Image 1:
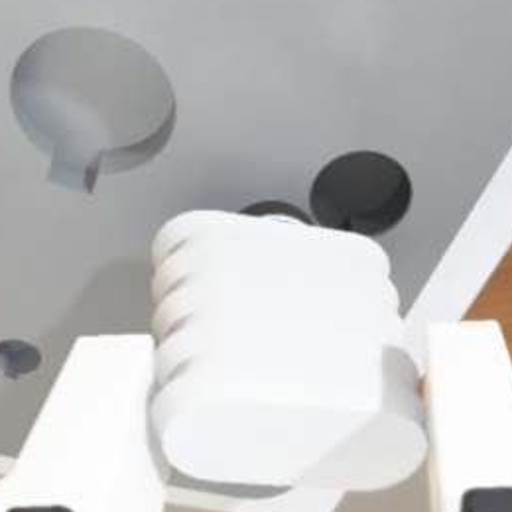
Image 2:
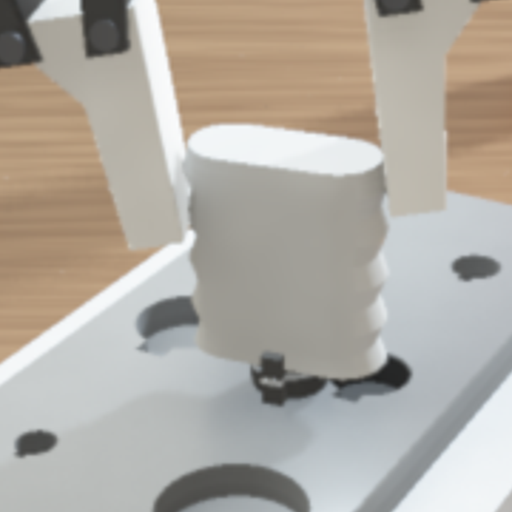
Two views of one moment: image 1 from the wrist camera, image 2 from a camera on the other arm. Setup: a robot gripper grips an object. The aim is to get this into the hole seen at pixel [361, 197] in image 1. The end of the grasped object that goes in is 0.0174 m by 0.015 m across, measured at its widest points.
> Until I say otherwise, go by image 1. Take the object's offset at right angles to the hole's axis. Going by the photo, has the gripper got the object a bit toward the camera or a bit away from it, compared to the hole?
A bit away from the camera, 3.6 mm.

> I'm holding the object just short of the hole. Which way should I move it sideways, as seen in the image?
Right.

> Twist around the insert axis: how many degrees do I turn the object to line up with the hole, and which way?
10°, clockwise
